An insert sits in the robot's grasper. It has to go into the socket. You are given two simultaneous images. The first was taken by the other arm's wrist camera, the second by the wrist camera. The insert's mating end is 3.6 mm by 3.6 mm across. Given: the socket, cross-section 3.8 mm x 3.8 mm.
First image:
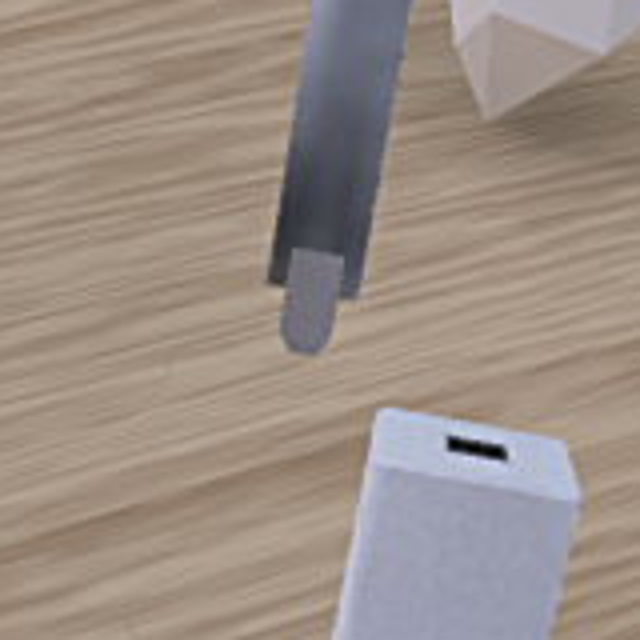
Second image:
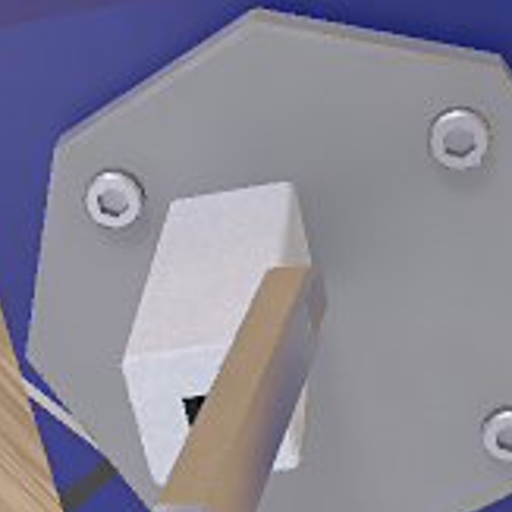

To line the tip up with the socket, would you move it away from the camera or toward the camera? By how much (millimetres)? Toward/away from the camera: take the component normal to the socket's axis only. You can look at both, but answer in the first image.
Toward, 10 mm
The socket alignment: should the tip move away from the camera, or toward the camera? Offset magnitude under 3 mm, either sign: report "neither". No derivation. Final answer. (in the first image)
Toward
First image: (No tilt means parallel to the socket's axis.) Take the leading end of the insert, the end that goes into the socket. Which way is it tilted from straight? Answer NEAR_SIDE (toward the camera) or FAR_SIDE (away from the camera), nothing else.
FAR_SIDE
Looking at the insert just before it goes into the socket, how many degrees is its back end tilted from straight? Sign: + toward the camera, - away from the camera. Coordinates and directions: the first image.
+8°
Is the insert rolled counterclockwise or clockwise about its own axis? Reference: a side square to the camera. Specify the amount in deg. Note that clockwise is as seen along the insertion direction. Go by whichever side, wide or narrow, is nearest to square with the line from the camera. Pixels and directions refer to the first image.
Can't tell exactly from this view: somewhere between 18° clockwise and 19° counterclockwise. A closer look or another angle would help.
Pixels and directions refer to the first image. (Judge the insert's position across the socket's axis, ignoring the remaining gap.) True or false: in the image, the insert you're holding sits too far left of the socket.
True
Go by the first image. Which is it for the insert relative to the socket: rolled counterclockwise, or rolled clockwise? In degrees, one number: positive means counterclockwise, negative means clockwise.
-2
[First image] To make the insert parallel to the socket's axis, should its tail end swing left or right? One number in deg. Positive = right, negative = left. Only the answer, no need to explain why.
0
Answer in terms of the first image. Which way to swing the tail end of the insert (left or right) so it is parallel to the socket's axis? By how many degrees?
0°
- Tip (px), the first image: (302, 349)
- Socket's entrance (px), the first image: (476, 448)
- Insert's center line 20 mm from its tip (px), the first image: (350, 72)
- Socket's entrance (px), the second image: (210, 415)
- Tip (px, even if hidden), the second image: (306, 276)
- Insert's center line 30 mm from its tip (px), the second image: (219, 480)
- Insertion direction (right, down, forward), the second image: [0.12, -0.45, 0.89]
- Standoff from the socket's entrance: 2 mm
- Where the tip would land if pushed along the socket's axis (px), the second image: (307, 267)
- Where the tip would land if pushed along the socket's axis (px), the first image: (298, 373)
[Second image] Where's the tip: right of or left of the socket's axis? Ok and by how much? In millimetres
Right, 6 mm
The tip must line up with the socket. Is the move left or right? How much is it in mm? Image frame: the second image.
Left, 6 mm
